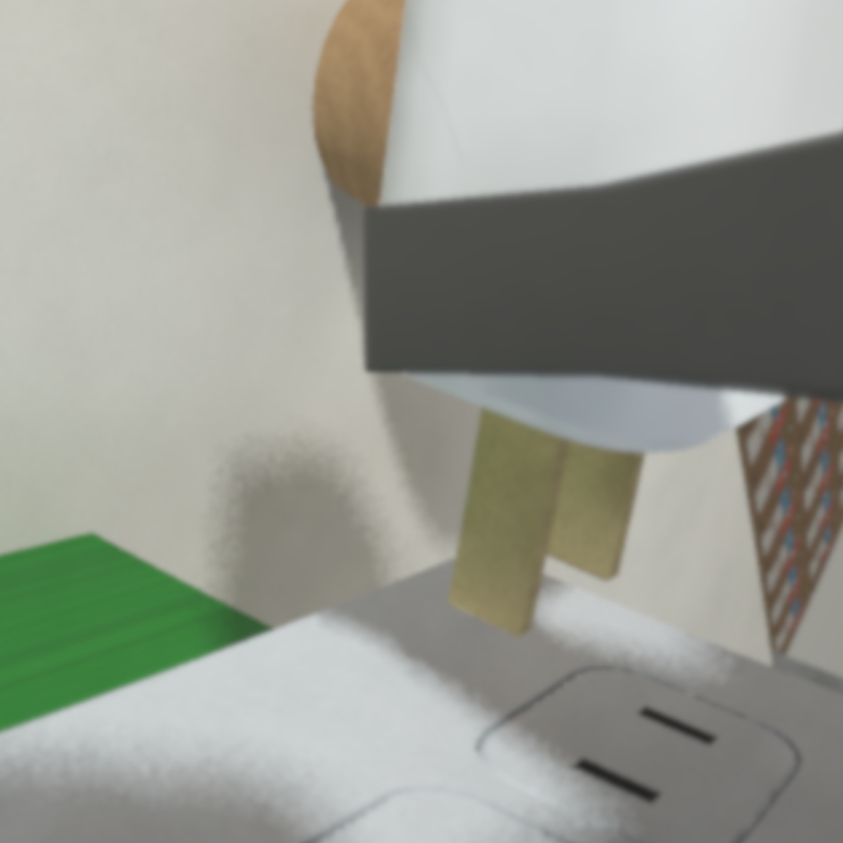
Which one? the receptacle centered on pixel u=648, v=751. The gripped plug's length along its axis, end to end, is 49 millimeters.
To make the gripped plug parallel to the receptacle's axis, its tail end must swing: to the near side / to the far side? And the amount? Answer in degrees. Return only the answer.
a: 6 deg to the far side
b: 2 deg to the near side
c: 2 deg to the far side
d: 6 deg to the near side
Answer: a
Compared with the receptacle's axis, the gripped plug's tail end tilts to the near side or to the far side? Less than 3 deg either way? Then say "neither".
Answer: near side
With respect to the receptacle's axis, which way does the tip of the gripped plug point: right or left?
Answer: right
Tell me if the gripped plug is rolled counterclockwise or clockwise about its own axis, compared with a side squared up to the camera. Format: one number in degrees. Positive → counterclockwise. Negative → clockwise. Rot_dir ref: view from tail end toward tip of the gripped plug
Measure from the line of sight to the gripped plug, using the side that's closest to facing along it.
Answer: -27
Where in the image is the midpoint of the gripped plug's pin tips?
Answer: x=535, y=592
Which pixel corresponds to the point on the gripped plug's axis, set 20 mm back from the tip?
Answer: x=585, y=339
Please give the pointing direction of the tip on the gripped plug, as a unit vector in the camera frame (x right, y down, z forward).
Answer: [-0.11, 0.94, 0.31]
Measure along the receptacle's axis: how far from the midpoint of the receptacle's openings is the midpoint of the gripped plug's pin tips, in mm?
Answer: 11.5 mm
